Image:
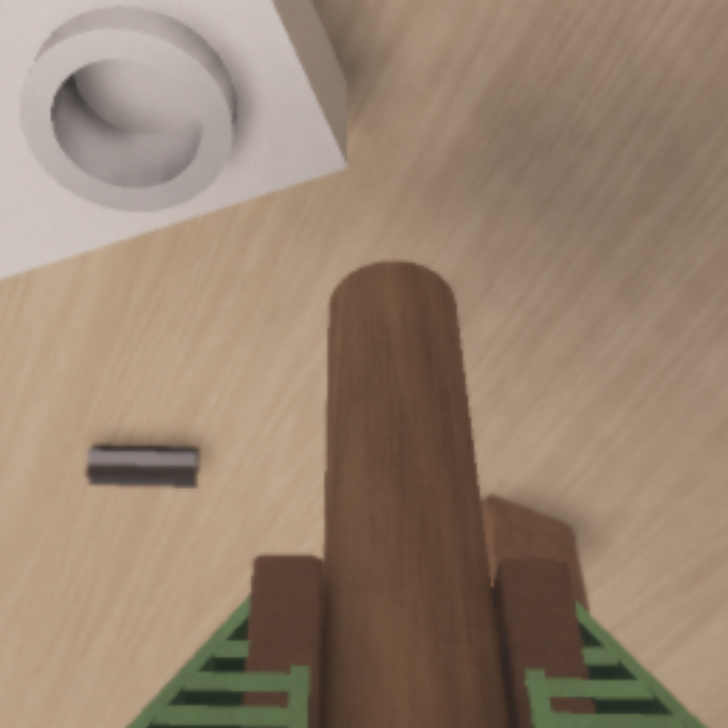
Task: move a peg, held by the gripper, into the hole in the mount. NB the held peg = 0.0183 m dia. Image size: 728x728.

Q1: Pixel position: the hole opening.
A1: (126, 126)
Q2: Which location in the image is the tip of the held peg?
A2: (391, 301)
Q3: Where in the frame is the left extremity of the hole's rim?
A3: (51, 117)
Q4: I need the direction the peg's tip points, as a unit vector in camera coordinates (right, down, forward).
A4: [0.02, -0.64, 0.77]
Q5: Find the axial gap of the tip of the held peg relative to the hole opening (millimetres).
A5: 15.6 mm
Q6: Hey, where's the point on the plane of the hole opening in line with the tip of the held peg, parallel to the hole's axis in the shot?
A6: (388, 235)
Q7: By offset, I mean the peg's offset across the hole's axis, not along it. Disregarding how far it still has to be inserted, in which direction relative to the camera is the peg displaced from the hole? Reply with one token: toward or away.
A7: away
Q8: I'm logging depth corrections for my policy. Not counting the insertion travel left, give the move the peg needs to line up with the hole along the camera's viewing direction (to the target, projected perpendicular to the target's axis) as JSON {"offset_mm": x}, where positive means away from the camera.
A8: {"offset_mm": -14.4}
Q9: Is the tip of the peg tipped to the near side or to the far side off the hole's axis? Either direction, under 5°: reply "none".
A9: none
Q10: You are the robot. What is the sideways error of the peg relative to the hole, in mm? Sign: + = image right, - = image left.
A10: +40.7 mm
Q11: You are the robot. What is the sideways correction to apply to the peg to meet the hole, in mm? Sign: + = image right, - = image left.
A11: -40.7 mm
